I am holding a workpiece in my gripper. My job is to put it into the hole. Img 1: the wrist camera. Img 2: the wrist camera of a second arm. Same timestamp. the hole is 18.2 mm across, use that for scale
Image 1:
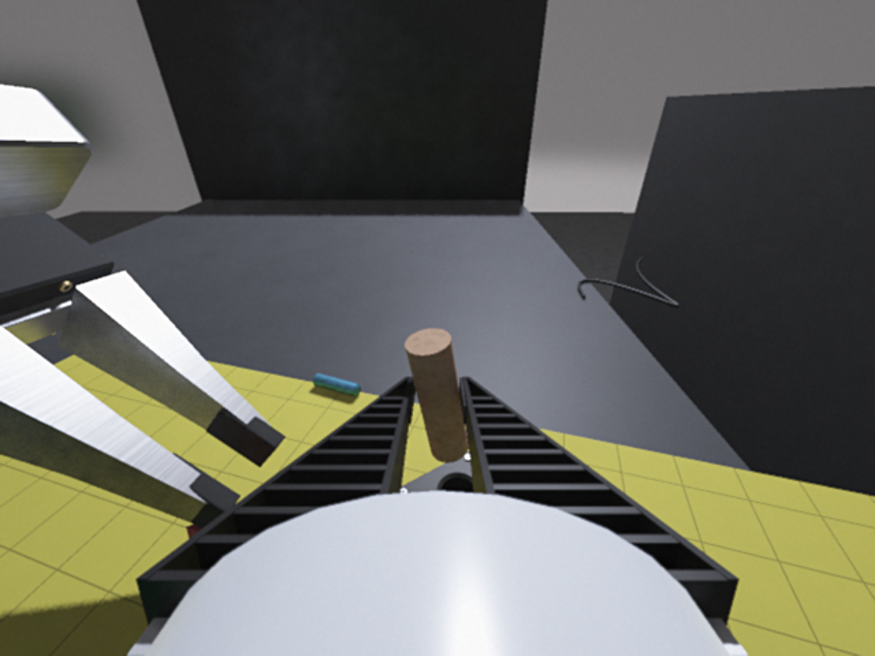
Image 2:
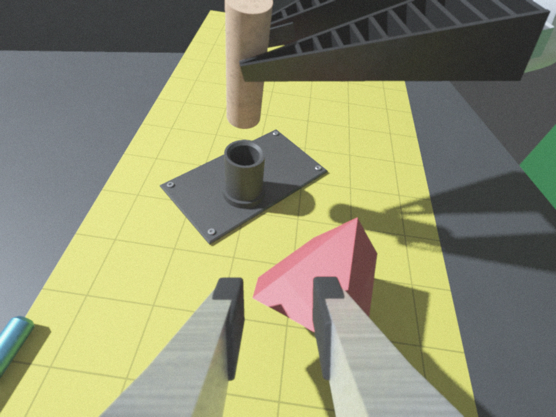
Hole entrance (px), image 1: (458, 490)
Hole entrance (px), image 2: (244, 153)
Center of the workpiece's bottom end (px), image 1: (449, 446)
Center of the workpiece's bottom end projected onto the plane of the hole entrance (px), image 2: (242, 158)
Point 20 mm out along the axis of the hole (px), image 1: (459, 464)
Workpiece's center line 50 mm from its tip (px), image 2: (247, 24)
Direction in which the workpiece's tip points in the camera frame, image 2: [-0.12, 0.50, 0.86]

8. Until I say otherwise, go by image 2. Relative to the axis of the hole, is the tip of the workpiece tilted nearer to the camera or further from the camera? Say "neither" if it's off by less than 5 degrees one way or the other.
Further
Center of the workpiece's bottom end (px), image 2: (243, 116)
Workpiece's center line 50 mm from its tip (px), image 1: (431, 361)

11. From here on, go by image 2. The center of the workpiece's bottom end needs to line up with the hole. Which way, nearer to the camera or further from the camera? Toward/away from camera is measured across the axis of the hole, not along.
Further
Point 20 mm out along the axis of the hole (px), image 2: (245, 126)
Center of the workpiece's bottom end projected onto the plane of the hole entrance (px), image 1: (448, 487)

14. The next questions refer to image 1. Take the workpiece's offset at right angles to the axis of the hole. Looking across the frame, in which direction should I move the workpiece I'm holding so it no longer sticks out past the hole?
To the right.

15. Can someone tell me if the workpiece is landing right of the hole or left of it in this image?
It's landing left of it.
